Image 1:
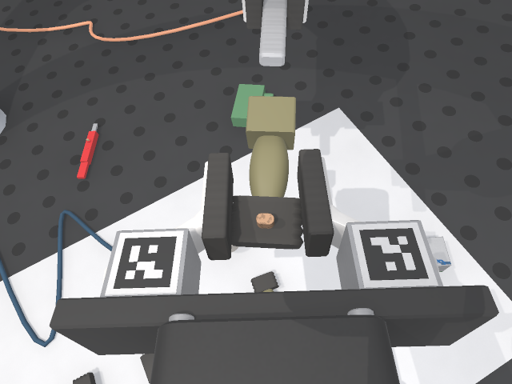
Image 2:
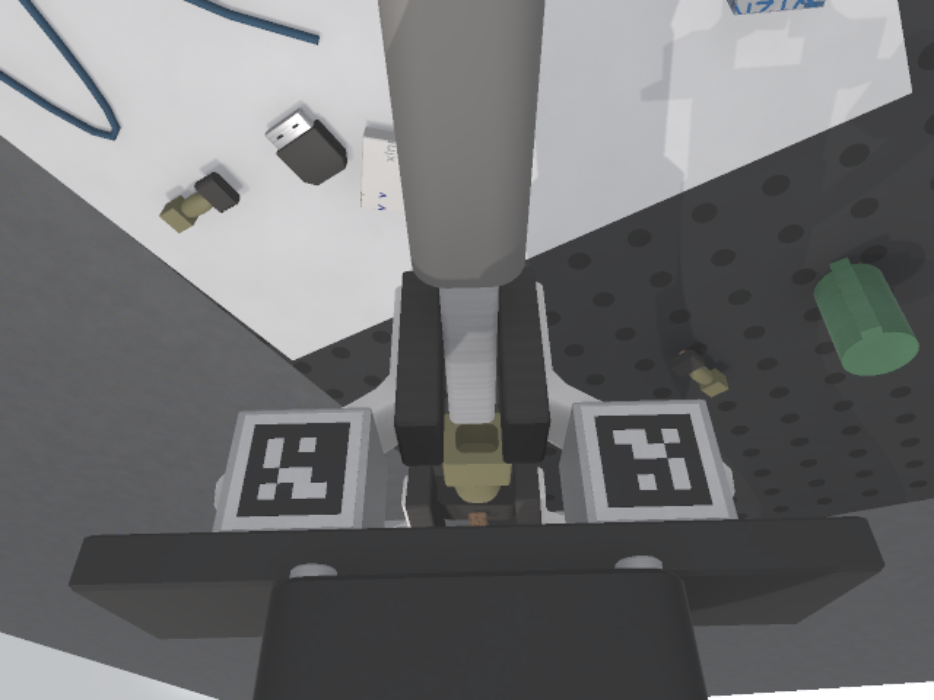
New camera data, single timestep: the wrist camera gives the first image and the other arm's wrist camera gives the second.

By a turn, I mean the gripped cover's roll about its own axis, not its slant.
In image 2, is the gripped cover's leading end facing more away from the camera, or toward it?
toward
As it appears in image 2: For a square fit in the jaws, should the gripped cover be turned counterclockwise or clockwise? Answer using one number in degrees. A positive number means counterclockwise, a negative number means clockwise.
0.9
